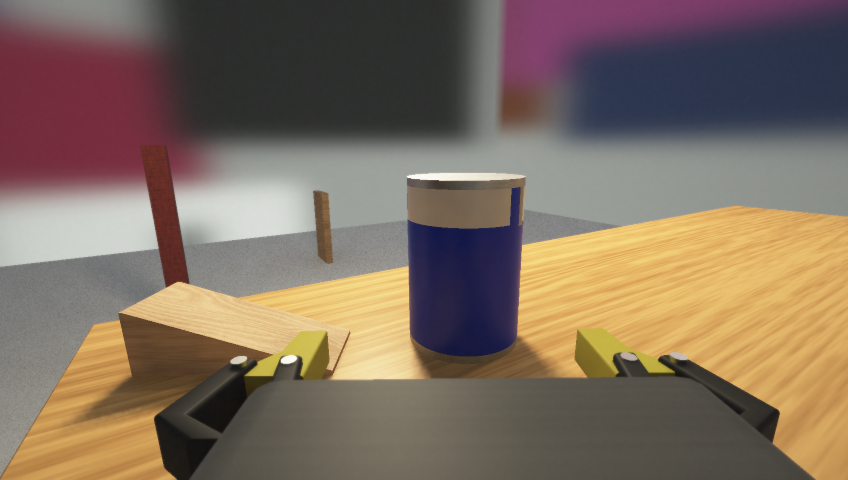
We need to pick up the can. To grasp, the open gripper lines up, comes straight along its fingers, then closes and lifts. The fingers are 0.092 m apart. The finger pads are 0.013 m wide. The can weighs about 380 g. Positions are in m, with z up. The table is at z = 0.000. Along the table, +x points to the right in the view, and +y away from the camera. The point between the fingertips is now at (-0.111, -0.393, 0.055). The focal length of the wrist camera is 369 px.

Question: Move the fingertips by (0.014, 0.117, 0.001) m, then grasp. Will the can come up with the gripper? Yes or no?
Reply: Yes
